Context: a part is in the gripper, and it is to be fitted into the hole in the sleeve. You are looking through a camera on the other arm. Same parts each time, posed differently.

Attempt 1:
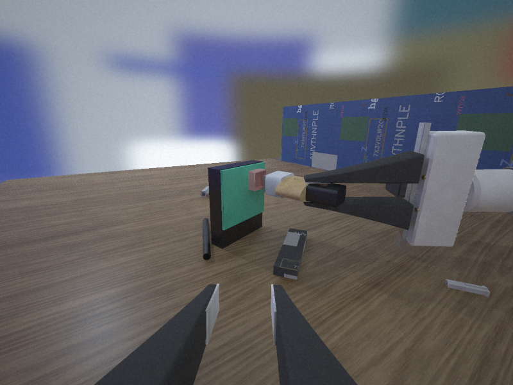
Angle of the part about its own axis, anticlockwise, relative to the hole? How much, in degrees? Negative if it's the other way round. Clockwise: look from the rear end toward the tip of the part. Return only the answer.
+4.1
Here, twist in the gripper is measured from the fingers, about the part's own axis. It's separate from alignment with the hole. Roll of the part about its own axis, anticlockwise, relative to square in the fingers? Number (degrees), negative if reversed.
+0.8
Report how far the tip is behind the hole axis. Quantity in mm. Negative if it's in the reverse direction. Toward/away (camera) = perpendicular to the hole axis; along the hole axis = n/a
+5
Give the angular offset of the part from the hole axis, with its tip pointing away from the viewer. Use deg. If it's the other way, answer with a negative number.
+1.1
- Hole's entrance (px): (260, 180)
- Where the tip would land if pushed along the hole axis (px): (262, 180)
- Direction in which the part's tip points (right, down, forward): [-0.78, -0.18, 0.60]

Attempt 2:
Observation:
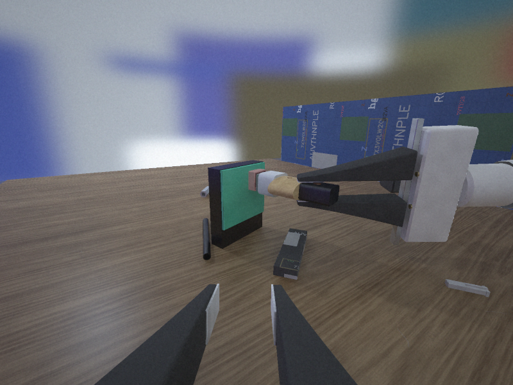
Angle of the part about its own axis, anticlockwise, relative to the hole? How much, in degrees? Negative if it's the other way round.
-1.4
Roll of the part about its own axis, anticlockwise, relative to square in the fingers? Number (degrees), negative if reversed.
-7.0
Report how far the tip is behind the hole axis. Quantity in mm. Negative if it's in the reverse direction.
-4
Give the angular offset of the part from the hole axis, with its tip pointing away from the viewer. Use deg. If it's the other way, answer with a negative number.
0.0
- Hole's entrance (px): (260, 180)
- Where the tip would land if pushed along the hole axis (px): (258, 180)
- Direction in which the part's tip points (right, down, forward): [-0.79, -0.18, 0.58]

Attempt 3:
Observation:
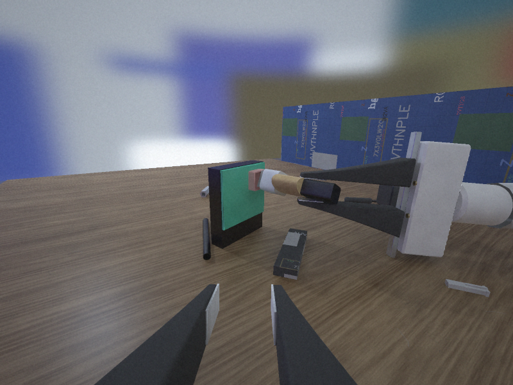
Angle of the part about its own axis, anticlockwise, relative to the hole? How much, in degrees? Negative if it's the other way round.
-24.5
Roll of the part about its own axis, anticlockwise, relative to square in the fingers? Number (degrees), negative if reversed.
-18.1
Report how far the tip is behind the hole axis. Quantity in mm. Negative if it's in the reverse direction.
+2
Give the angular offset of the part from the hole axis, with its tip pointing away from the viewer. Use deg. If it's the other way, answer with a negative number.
0.0
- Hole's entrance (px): (260, 180)
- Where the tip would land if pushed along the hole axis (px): (261, 179)
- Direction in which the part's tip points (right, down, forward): [-0.79, -0.18, 0.58]

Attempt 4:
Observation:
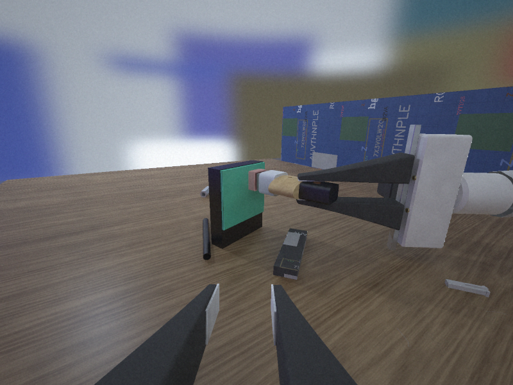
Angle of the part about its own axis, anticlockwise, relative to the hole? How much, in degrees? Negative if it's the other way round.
0.0
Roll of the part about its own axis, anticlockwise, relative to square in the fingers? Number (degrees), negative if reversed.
0.0
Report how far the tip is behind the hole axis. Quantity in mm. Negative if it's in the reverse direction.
0
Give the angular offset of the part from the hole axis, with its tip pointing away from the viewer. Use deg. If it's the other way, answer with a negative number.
0.0
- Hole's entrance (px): (260, 180)
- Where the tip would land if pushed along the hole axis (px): (260, 180)
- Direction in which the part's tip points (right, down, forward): [-0.79, -0.18, 0.58]

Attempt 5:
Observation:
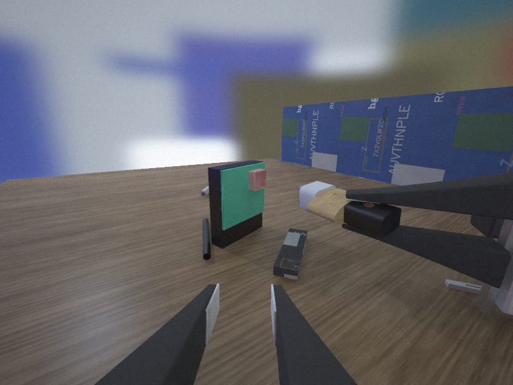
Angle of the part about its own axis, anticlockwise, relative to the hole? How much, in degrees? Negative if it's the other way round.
+7.8
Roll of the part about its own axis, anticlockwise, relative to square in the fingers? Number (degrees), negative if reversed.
+7.8
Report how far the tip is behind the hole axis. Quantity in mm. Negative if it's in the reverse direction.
-1
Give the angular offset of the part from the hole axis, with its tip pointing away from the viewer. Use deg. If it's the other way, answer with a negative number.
+17.8
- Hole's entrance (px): (260, 180)
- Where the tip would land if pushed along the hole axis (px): (259, 183)
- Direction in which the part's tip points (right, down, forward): [-0.55, -0.24, 0.80]

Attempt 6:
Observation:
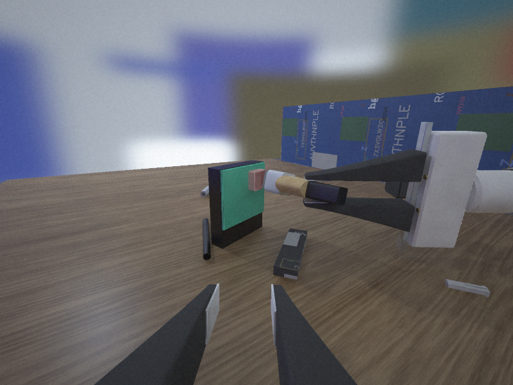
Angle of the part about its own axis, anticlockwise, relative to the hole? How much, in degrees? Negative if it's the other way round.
-15.4
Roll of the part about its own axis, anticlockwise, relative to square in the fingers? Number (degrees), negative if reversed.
-17.3
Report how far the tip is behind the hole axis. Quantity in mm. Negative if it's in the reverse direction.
+1
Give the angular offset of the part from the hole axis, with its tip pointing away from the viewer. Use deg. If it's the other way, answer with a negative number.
+2.0
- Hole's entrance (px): (260, 180)
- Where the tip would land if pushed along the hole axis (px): (261, 178)
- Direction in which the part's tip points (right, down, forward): [-0.77, -0.20, 0.61]

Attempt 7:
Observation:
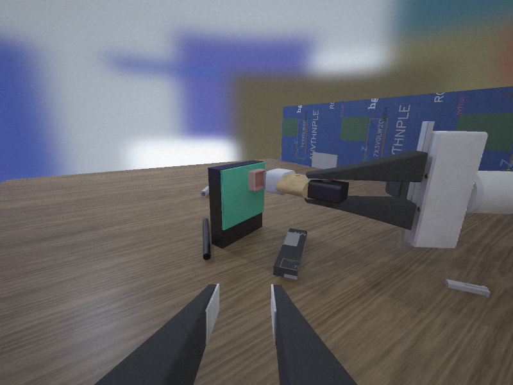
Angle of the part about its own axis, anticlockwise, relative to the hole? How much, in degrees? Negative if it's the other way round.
0.0
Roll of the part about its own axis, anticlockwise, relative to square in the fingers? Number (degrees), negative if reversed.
0.0
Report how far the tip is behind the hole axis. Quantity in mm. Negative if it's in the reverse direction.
-1
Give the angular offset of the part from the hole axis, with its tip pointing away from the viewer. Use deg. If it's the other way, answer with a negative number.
0.0
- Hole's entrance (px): (260, 180)
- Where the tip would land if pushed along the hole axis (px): (260, 177)
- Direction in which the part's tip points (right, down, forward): [-0.79, -0.18, 0.58]

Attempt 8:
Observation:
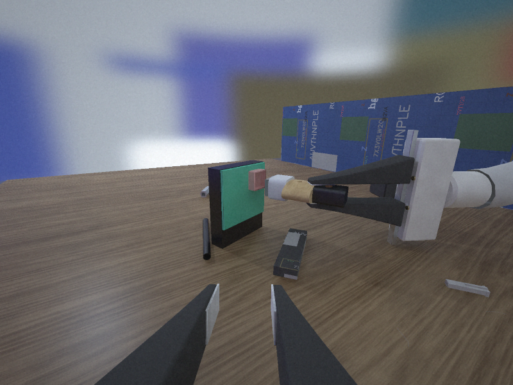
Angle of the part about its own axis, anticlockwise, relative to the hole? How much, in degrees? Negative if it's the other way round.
+1.1
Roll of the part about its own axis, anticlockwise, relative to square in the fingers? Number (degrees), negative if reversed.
+1.1
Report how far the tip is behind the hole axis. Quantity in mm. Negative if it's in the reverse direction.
+4
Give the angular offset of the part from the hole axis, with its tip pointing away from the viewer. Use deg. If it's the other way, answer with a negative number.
-8.8
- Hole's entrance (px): (260, 180)
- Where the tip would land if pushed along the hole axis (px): (261, 184)
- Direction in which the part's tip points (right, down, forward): [-0.88, -0.14, 0.46]
